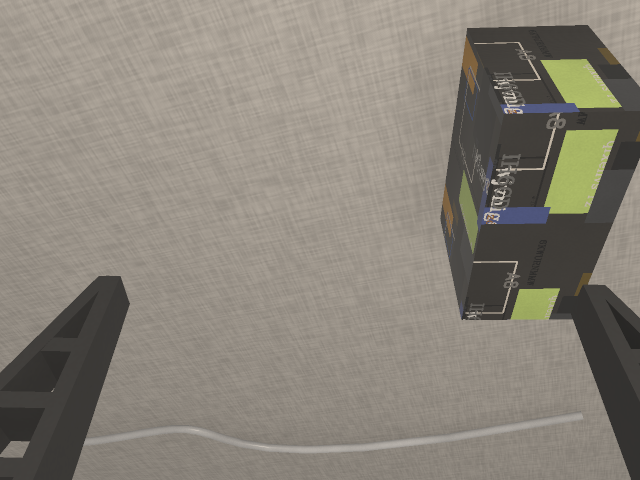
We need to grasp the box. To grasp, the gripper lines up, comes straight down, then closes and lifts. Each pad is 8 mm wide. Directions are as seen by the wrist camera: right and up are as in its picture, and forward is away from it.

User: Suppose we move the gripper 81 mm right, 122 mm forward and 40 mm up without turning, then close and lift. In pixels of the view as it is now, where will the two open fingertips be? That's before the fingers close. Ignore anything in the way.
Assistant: (422, 168) and (639, 171)

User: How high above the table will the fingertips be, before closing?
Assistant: 32 mm

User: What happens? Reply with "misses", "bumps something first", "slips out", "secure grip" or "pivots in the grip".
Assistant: secure grip

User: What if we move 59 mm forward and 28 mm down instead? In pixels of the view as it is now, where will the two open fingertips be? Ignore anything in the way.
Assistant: (192, 365) and (487, 371)

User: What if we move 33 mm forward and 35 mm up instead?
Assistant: (169, 141) and (517, 146)
